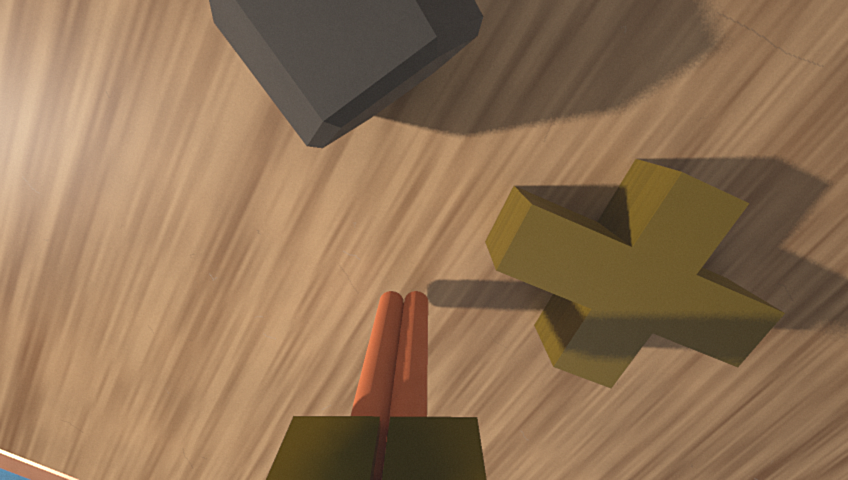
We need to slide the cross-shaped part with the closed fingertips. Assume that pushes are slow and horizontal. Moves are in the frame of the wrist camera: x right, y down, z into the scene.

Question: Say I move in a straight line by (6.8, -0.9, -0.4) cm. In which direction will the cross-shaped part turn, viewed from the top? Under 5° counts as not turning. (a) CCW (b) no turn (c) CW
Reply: b

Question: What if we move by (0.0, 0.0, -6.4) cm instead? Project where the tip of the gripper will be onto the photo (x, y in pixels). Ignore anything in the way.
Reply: (388, 356)

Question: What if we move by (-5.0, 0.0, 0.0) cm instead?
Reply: (270, 304)
